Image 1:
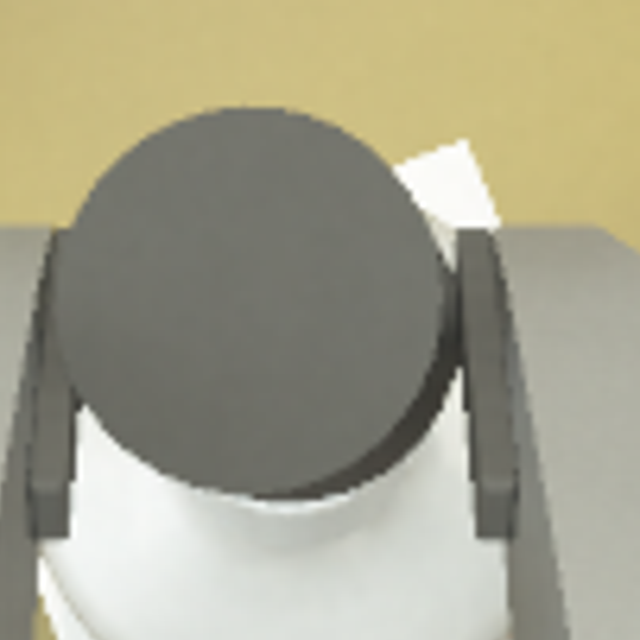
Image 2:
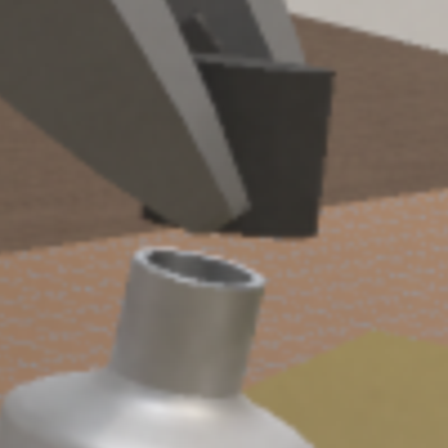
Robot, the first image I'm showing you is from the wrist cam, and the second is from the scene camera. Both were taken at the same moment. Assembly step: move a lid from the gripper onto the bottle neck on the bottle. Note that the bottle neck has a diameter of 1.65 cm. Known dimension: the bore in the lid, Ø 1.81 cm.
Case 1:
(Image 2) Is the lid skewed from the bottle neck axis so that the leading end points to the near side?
yes
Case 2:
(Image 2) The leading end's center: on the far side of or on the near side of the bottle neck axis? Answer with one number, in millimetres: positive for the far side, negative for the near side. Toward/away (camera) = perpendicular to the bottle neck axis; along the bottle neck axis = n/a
-1
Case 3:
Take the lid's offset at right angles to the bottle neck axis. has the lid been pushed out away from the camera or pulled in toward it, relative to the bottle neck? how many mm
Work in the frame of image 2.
pulled in toward the camera, 1 mm
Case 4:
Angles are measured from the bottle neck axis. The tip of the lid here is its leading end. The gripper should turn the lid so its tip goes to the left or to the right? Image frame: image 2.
So the tip goes to the left.
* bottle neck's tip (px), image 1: [286, 389]
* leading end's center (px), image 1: [289, 330]
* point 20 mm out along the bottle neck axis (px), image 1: [271, 321]
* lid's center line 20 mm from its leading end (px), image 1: [247, 299]
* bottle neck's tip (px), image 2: [199, 267]
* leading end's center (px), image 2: [228, 226]
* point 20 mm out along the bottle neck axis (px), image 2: [234, 109]
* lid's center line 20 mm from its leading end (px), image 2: [246, 63]
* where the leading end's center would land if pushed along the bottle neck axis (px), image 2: [218, 273]
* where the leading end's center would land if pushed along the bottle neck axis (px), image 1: [293, 350]
